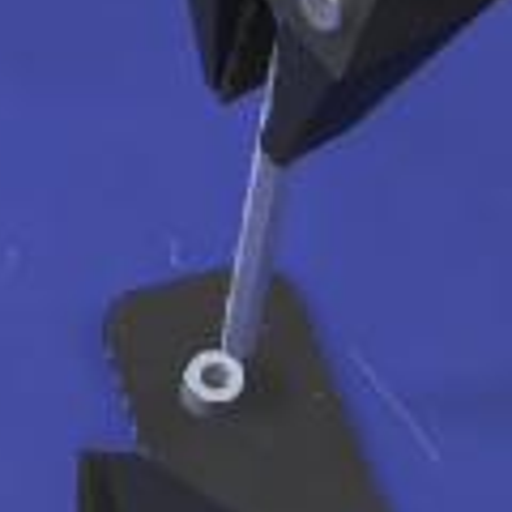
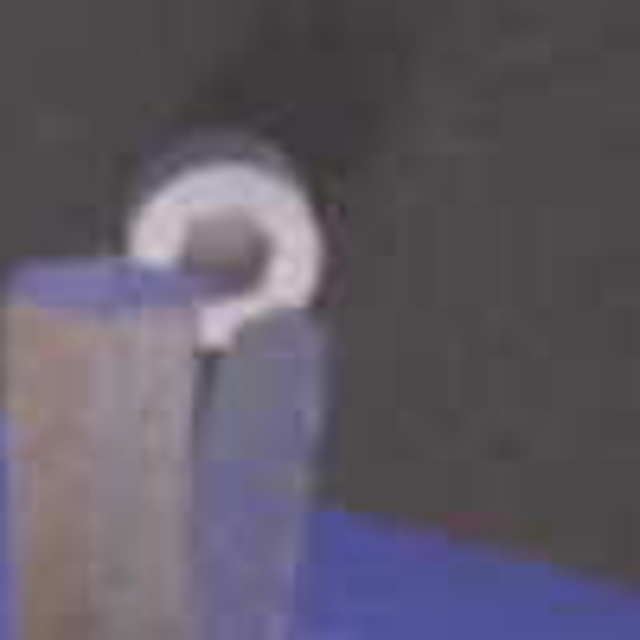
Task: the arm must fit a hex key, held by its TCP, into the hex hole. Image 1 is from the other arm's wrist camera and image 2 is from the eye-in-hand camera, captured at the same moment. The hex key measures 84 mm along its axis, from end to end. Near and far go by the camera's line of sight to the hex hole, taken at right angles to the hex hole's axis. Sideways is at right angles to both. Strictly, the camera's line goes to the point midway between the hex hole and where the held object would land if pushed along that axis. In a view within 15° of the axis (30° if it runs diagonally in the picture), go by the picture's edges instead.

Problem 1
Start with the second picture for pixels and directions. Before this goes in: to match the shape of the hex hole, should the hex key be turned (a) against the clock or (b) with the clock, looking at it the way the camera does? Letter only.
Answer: b
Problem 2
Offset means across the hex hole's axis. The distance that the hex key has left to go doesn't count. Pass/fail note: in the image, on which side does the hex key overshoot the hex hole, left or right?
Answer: Right
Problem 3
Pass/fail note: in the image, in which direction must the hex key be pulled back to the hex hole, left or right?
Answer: Left
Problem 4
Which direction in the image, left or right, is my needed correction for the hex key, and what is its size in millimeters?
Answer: Left, 1.9 mm
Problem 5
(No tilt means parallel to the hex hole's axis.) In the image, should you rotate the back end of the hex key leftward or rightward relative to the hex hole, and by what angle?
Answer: Rightward, 8°
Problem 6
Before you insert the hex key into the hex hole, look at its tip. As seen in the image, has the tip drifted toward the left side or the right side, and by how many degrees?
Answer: The right side, 8 degrees
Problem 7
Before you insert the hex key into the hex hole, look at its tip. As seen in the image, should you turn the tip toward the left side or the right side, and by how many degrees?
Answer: The left side, 8 degrees
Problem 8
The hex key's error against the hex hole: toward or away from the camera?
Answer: Away
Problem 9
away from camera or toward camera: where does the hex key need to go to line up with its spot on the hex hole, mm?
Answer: toward camera, 0.8 mm
